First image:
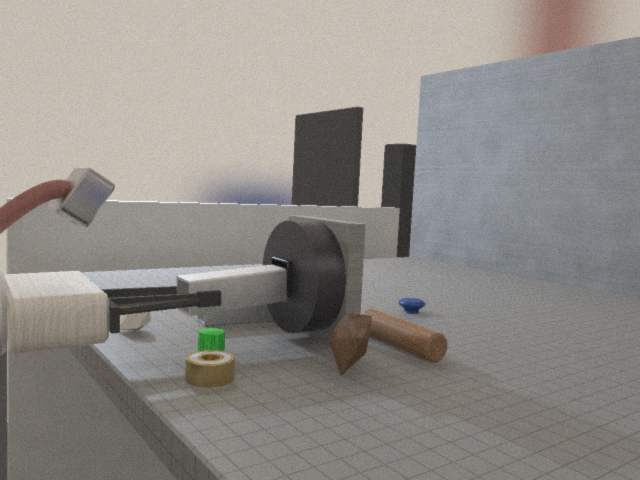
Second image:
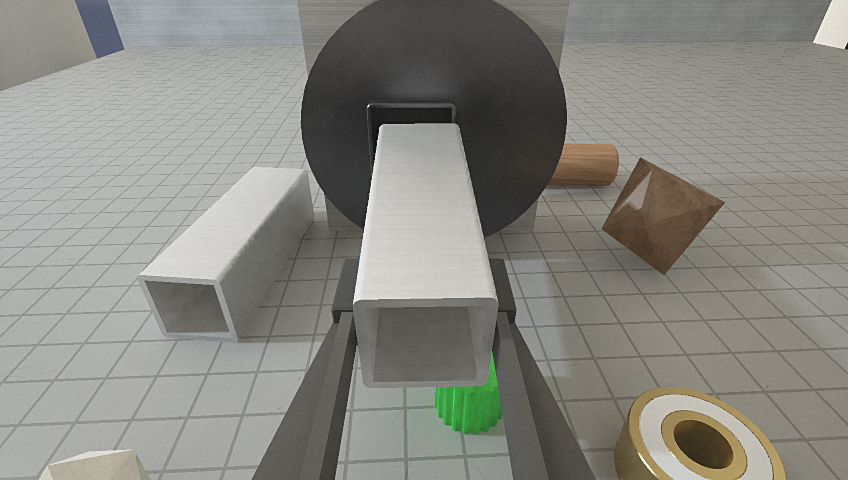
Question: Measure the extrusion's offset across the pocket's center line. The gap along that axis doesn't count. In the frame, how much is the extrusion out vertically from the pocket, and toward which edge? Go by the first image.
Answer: 5 mm, toward the bottom edge

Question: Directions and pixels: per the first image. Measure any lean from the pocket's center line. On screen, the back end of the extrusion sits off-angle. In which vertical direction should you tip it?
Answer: Up

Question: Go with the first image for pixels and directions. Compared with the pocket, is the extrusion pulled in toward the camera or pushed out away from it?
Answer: Pulled in

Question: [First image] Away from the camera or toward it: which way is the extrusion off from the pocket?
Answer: toward
